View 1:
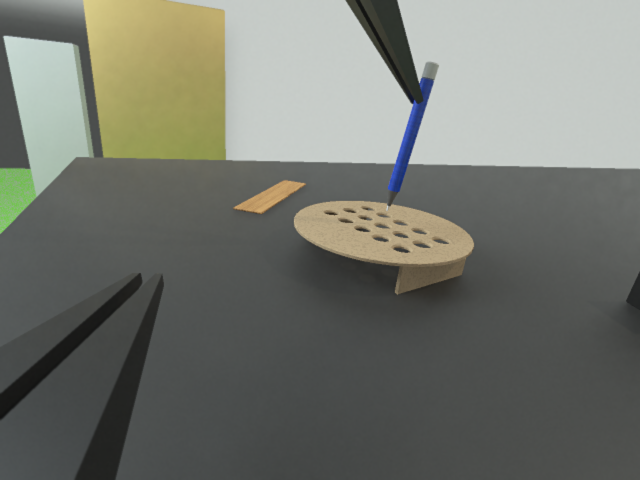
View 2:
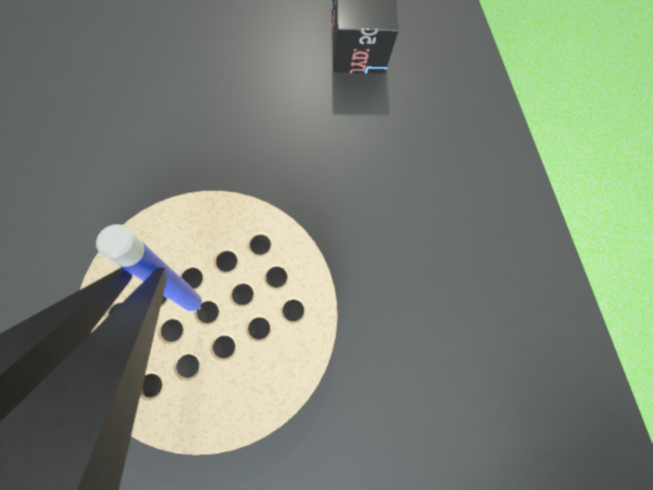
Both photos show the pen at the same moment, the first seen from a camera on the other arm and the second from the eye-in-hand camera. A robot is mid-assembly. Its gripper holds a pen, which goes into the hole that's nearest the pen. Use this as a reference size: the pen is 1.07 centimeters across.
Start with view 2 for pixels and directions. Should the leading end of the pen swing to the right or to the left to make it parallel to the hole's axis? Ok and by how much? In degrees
1.7° right

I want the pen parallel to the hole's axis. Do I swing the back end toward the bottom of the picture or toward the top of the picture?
Down

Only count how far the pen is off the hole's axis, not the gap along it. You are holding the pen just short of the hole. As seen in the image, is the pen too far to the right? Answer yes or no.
No

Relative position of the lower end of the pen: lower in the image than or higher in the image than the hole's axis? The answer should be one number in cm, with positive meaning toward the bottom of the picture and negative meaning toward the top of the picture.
-0.21

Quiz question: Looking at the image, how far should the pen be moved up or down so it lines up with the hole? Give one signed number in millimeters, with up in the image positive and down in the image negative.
-2.1 mm
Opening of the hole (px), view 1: (383, 225)
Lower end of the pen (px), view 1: (387, 210)
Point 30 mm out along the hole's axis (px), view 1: (388, 193)
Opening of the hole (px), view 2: (207, 311)
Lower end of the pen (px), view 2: (199, 307)
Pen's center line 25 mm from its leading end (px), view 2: (189, 299)
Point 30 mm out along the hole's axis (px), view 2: (194, 310)
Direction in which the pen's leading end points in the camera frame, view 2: [-0.09, 0.33, 0.94]
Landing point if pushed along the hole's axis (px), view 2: (205, 308)
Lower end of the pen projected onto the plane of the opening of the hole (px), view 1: (384, 225)
